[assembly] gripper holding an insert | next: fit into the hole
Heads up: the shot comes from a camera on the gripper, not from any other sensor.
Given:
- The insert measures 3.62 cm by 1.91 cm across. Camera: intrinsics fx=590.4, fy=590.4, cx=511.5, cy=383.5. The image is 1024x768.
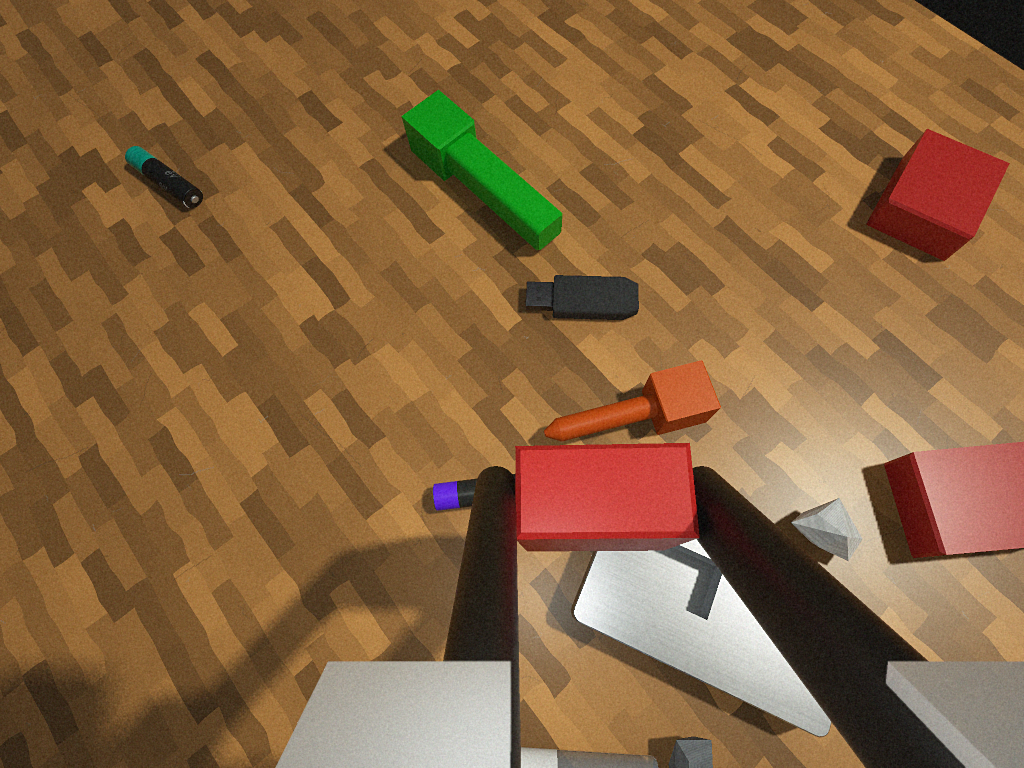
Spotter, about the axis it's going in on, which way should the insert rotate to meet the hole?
Clockwise

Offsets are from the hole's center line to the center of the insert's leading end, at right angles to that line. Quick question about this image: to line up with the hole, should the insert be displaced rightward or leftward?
It should be displaced rightward.

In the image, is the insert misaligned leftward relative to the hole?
Yes

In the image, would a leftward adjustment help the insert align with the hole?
No

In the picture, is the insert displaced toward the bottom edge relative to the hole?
No

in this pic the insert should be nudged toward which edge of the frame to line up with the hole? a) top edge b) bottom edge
b

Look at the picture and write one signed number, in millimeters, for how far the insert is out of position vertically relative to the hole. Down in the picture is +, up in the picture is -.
-12.2 mm

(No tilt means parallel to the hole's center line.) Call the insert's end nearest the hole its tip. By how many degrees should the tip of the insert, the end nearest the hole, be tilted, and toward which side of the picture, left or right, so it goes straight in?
2° to the left
